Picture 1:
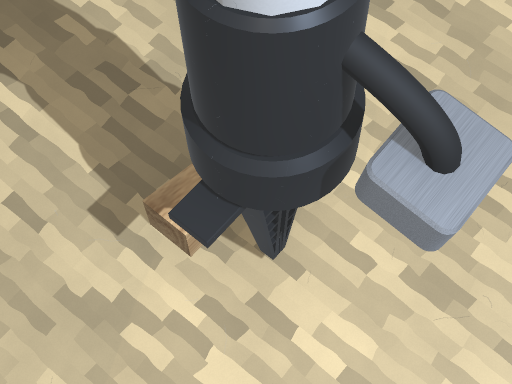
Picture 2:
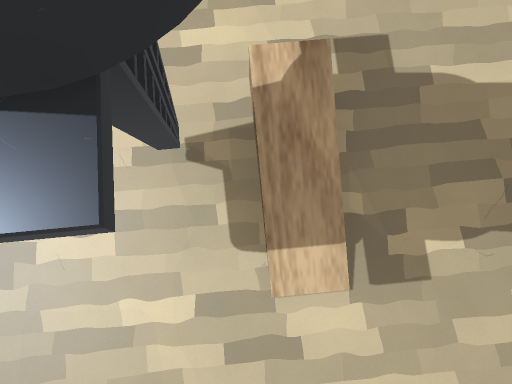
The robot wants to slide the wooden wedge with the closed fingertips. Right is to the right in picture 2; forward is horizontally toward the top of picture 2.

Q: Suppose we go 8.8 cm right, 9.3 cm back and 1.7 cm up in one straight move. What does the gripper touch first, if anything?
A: Nothing
